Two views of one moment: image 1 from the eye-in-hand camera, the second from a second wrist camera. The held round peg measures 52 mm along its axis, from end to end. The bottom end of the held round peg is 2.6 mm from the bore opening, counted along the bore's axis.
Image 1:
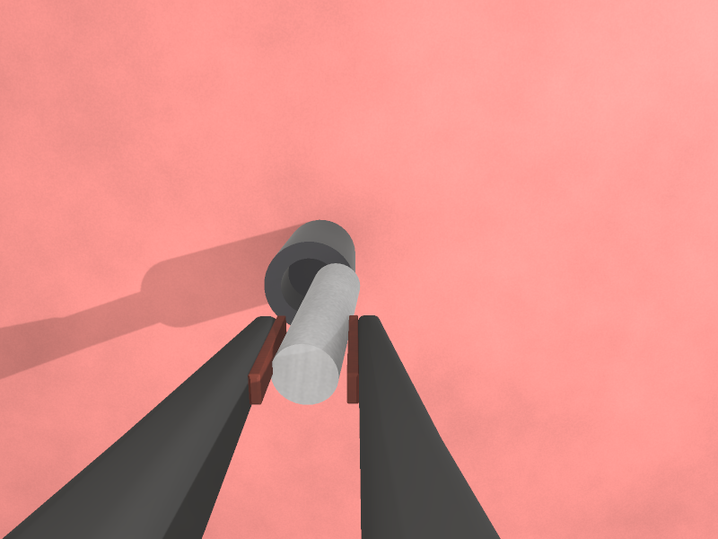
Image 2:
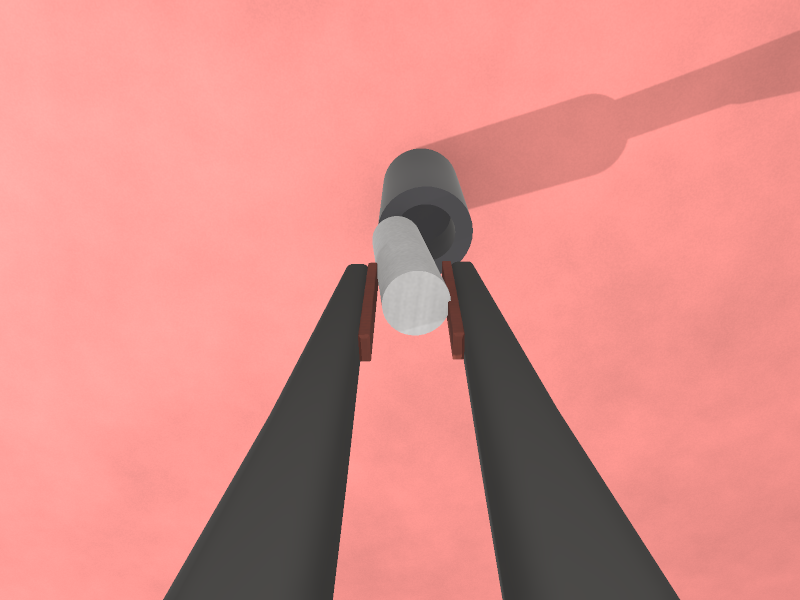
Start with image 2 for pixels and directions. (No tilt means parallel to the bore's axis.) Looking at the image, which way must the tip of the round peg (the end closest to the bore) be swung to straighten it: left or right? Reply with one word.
right
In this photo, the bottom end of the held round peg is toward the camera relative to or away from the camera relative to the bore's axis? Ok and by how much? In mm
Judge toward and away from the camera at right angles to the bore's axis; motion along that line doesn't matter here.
0.8 mm away
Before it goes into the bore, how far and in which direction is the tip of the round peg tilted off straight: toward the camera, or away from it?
6° away from the camera
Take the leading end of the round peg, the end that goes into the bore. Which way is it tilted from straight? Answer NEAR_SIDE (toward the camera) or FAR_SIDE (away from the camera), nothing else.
FAR_SIDE
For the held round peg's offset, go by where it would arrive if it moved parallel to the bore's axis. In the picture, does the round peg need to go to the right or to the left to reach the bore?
It needs to go to the right.
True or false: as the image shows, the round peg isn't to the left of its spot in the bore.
False
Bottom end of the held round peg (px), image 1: [336, 285]
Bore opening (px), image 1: [309, 286]
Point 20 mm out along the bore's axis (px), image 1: [303, 305]
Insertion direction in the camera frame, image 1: [-0.01, -0.23, 0.97]
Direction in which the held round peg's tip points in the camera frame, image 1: [0.09, -0.33, 0.94]
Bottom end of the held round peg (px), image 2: [396, 240]
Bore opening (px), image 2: [425, 233]
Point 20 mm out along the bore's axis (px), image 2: [427, 259]
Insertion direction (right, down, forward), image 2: [0.01, -0.46, 0.89]
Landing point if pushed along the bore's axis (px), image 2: [396, 237]
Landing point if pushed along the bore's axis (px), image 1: [337, 283]
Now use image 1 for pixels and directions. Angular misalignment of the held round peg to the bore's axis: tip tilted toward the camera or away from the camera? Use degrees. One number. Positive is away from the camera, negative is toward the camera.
-7
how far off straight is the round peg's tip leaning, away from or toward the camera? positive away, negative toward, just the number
-7°
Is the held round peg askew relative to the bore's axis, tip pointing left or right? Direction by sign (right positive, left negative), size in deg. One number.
4
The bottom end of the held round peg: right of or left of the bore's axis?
Right
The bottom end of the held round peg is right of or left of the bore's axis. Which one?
Right
